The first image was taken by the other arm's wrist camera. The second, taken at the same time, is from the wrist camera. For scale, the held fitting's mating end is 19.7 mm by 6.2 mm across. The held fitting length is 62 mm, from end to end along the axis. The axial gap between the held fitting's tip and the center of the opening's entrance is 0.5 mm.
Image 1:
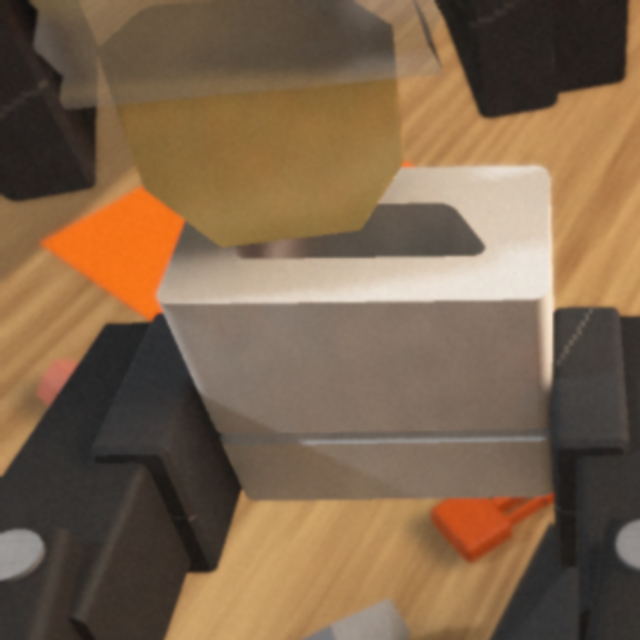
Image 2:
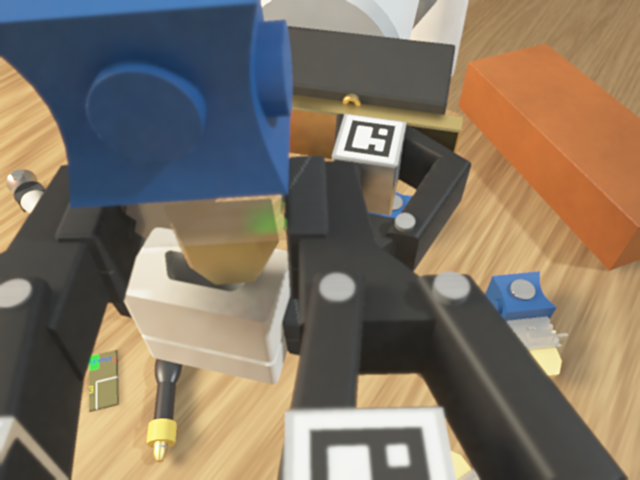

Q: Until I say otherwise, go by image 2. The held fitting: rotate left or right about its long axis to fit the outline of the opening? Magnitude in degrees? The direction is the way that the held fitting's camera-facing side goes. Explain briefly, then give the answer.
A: Across its tip, its midline runs from [207, 277] to [263, 274]
Matched to the opening, that would run from [208, 272] to [261, 280]
So it's rolled about 15° right
=> left, 15°
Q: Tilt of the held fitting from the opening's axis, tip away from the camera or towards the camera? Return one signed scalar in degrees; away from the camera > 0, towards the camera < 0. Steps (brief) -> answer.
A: Tip at [234, 276]
50 mm back along its center line: [164, 49]
If it were straight, that would be at [185, 51]
The difference has a component of 6.4 px away from the camera
At about 3.98 px/mm, that's 6.4 / 3.98 = 1.6 mm
Its back end leans asin(1.6 / 50) = 2° that way, so its tip points towards the camera
=> -2
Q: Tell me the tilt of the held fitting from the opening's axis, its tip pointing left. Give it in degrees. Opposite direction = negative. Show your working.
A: Tip at [234, 276]
50 mm back along its center line: [164, 49]
If it were straight, that would be at [185, 51]
The difference has a component of 19.9 px left
At about 7.7 px/mm, that's 19.9 / 7.7 = 2.6 mm
Its back end leans asin(2.6 / 50) = 3° that way, so its tip points right
=> -3
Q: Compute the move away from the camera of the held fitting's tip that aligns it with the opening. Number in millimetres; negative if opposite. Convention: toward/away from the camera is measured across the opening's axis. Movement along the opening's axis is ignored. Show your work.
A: Image 2: tip at [234, 276], opening at [206, 271]
Image 1: tip at [290, 225], opening at [364, 230]
Let g be the gap along the axis, d the offset away from image 2's camera, and s the offset to the right in image 2
s ≈ 5.3 mm
In image 2 it looks -2.5 mm out along the axis: 0.62 g + 0.78 d - 0.03 s = -2.5
In image 1 it looks 1.4 mm out along the axis: 0.79 g - 0.58 d - 0.18 s = 1.4
Solving: g = 0.5 mm, d = -3.4 mm
=> 3.4
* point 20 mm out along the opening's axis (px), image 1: [316, 2]
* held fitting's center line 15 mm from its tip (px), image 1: [255, 61]
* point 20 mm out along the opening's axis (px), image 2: [187, 204]
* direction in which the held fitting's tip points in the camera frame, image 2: [0.07, 0.66, 0.74]
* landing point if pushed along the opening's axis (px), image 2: [235, 277]
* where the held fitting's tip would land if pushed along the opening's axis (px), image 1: [291, 229]
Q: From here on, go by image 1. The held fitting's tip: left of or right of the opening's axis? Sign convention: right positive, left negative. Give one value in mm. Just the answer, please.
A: -6.0
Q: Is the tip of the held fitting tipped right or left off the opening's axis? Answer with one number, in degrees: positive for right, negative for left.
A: -3
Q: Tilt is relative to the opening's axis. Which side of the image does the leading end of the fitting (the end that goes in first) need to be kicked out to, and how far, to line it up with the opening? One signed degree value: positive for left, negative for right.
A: -3°
